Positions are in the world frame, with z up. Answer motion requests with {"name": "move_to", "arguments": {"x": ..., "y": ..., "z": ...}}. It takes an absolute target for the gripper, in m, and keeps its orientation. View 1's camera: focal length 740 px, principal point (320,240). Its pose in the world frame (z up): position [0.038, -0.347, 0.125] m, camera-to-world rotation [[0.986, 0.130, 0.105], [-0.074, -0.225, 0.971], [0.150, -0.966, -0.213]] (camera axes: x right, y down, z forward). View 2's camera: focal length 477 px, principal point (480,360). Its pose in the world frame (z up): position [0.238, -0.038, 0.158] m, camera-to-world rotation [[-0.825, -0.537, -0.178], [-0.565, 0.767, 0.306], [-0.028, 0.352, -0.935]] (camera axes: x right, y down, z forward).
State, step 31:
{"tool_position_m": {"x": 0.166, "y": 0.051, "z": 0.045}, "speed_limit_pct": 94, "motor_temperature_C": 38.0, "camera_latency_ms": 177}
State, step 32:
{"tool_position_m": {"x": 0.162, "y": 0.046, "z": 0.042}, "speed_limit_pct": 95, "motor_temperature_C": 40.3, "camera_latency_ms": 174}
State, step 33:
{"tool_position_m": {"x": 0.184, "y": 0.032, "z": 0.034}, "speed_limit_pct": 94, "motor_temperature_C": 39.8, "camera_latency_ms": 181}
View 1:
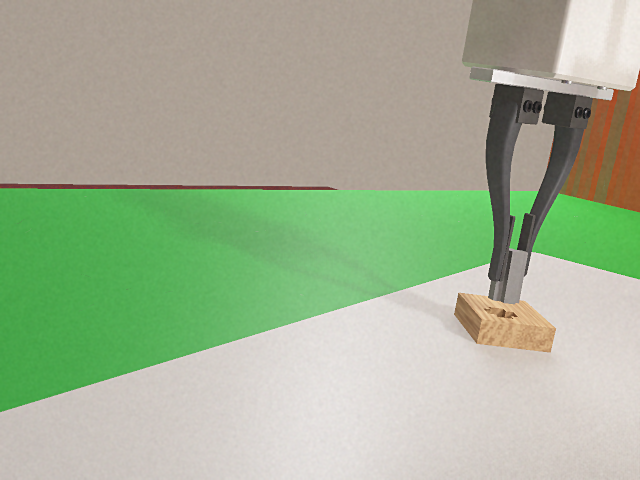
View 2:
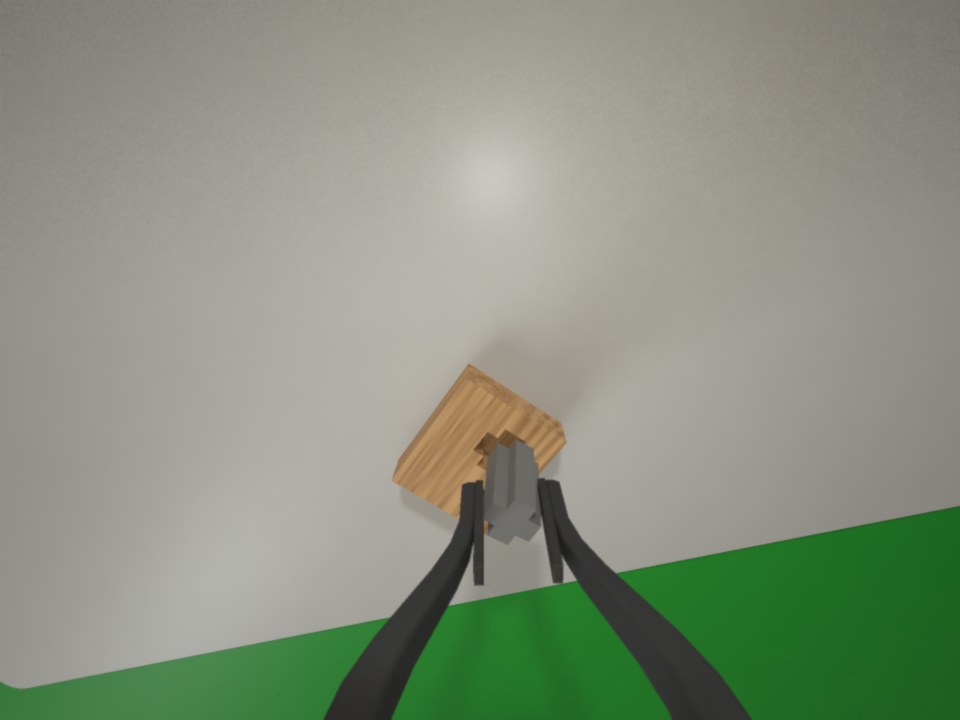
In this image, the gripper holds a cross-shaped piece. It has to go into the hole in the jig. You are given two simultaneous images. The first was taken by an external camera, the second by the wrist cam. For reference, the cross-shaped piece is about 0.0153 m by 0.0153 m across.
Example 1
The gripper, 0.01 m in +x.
{"name": "move_to", "arguments": {"x": 0.194, "y": 0.032, "z": 0.034}}
